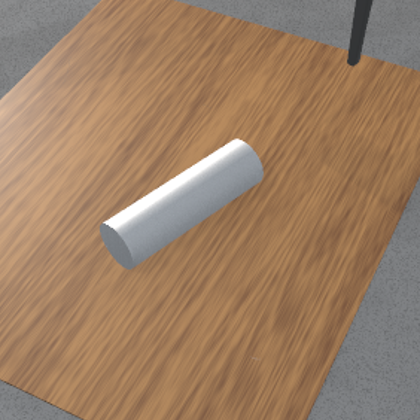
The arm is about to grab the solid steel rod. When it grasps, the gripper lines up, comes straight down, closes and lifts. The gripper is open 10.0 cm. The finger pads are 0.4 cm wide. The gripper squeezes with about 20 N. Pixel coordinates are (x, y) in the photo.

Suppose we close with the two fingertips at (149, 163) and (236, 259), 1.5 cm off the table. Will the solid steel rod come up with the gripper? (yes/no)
yes
